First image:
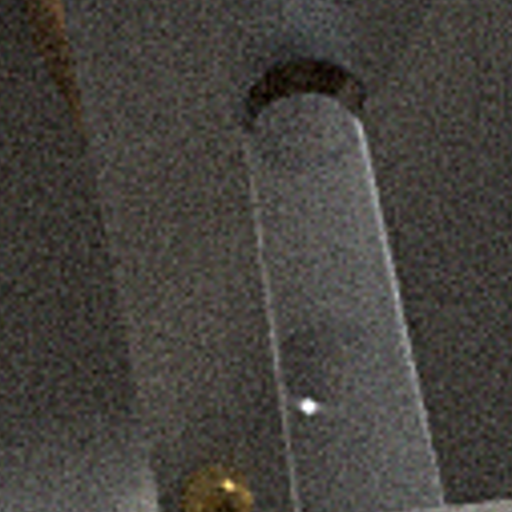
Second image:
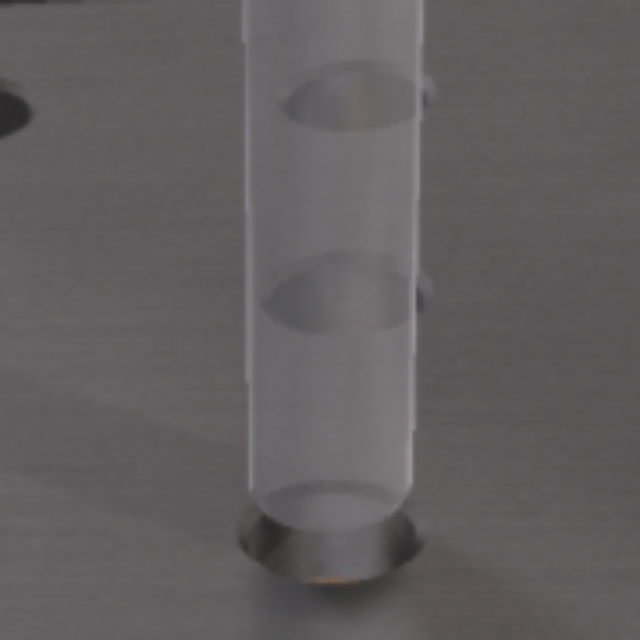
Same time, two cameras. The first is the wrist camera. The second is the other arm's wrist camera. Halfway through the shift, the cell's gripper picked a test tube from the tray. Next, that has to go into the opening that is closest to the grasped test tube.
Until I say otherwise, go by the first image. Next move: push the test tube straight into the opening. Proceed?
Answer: Yes. It's lined up and straight, so push it straight in.
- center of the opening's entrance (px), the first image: (302, 115)
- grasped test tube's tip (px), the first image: (303, 136)
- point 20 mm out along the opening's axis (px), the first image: (331, 284)
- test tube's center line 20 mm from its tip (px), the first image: (334, 310)
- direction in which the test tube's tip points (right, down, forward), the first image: [0.00, -0.56, 0.83]
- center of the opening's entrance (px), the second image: (332, 530)
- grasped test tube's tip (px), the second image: (329, 493)
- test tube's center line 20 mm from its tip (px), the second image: (331, 209)
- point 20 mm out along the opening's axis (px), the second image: (333, 250)
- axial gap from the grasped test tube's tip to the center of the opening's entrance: 3 mm
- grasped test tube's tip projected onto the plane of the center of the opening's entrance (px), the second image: (329, 531)
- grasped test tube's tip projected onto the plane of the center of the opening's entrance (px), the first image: (300, 114)
